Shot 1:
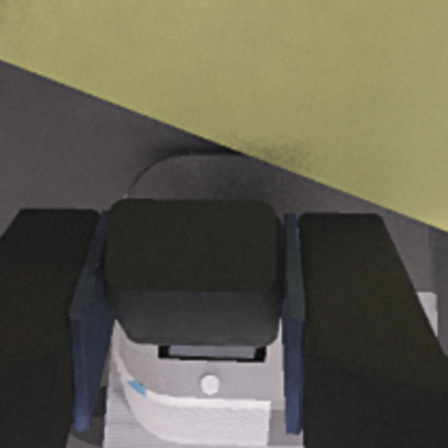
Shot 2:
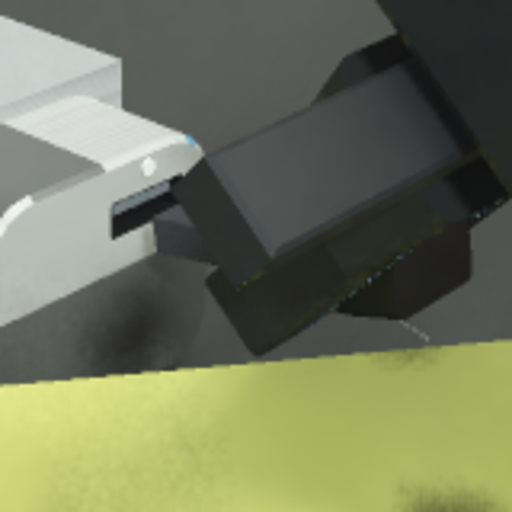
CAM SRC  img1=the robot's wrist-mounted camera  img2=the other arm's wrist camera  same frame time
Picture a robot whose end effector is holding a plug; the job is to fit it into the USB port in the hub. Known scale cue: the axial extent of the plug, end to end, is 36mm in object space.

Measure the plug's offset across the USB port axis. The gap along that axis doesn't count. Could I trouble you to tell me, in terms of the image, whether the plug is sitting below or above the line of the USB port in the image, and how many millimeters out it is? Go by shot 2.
Above, 0.7 mm

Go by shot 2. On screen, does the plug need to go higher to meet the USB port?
No

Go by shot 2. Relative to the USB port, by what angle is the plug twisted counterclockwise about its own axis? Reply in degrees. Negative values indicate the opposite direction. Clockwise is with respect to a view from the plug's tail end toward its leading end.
1.1

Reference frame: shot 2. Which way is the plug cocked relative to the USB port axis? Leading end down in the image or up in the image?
Down

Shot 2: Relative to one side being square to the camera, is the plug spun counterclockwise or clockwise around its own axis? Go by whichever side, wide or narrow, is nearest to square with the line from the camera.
Counterclockwise

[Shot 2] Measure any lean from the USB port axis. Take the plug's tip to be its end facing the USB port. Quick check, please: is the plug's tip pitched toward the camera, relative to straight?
No
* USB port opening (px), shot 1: [212, 341]
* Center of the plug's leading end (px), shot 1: [206, 326]
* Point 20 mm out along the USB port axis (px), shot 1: [207, 273]
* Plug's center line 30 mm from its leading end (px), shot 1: [194, 262]
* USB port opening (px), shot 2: [147, 206]
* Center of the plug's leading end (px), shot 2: [188, 217]
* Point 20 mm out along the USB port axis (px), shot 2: [273, 260]
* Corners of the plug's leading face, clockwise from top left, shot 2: [150, 217], [219, 182], [224, 217], [155, 253]
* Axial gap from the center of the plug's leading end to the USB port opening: 6.3 mm
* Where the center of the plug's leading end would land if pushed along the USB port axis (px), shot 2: [149, 201]
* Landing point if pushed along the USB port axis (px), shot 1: [208, 345]

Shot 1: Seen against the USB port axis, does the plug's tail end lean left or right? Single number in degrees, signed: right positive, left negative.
-1.1

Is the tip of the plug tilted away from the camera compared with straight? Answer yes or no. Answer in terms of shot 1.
yes

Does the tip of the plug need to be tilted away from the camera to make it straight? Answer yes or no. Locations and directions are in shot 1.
no
